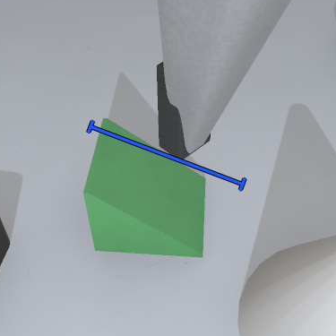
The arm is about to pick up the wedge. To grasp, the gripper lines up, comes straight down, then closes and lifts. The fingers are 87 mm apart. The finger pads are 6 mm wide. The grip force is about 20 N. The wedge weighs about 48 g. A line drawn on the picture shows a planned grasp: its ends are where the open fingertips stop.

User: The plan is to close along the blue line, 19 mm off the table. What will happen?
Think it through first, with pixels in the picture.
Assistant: Open fingertips: (90, 126) and (242, 184)
Way in: clear.
The fingers overlap it by 6 mm from their tips.
They meet a corner or a slope.
That's too steep for friction to hold.
Answer: It slips out of the fingers as they lift.
